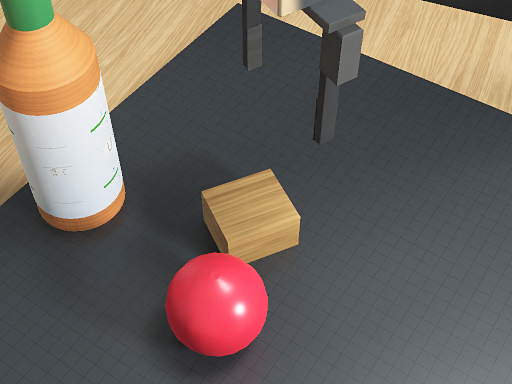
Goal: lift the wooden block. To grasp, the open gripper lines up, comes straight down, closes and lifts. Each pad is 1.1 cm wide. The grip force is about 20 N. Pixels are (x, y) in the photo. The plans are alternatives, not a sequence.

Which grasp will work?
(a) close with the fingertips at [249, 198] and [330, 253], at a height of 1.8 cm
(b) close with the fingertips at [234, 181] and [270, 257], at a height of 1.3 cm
(b)

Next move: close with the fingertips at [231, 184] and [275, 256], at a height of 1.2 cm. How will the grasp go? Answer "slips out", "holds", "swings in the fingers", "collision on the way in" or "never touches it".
holds

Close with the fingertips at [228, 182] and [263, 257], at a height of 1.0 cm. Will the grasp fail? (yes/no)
no

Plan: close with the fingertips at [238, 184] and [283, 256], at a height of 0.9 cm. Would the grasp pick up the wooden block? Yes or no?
Yes

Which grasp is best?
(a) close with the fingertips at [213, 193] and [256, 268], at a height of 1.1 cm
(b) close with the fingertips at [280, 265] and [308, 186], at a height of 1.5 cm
(a)

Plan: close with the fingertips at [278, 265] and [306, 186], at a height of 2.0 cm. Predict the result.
It slips out as the fingers close.

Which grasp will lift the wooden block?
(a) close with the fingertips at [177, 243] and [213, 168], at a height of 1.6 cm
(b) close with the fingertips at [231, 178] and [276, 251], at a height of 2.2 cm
(b)
